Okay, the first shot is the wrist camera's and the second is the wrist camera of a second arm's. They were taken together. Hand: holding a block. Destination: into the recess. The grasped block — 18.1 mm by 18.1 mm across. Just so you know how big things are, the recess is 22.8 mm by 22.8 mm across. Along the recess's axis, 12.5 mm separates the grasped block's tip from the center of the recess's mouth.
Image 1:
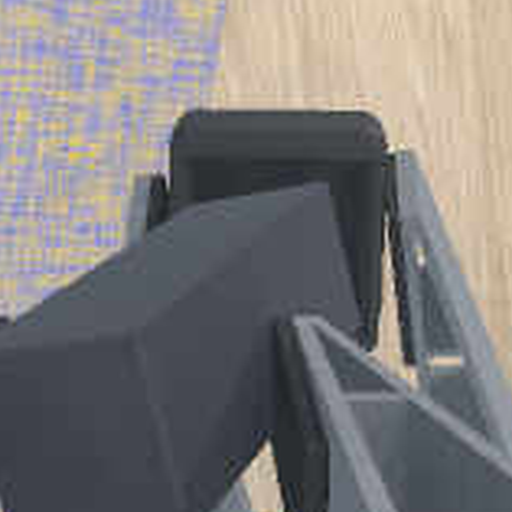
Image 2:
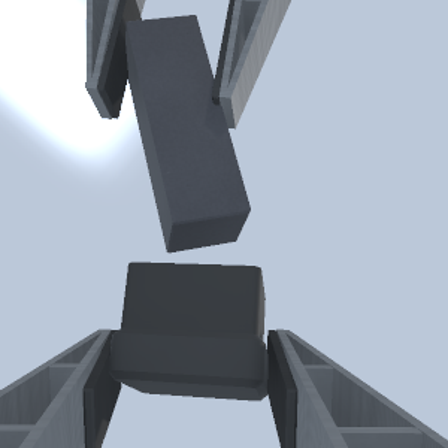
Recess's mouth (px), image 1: (275, 251)
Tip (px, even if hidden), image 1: (275, 262)
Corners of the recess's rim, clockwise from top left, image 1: (190, 166), (363, 169), (359, 335), (190, 330)
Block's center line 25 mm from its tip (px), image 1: (203, 327)
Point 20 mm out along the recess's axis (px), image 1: (273, 297)
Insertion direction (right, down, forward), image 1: [0.11, -0.19, 0.98]
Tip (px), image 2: (207, 233)
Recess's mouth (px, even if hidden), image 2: (201, 282)
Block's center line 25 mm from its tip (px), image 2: (184, 142)
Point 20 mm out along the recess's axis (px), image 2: (207, 201)
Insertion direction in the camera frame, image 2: [-0.08, 0.95, -0.31]
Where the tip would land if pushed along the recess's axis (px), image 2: (203, 285)
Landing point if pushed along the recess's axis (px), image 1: (277, 236)

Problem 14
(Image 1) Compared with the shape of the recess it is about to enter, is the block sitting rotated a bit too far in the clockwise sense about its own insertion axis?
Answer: No

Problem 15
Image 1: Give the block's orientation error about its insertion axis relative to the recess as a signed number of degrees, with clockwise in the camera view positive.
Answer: -15°

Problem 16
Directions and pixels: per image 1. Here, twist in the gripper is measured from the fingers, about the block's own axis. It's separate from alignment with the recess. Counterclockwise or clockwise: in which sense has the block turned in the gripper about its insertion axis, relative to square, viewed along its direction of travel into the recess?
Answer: Counterclockwise

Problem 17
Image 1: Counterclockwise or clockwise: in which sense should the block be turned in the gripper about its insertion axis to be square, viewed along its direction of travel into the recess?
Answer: Clockwise

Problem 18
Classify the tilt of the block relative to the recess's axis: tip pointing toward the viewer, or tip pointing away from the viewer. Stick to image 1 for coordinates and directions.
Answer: Toward

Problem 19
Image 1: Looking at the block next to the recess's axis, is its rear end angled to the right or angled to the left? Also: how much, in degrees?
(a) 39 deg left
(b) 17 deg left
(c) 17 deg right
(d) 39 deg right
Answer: b

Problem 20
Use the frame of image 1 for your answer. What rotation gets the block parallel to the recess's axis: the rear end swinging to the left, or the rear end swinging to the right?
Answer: Right

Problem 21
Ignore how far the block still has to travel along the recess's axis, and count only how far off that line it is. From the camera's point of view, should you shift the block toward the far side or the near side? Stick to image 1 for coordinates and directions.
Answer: The far side

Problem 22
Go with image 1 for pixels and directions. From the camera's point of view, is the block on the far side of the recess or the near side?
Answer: The near side
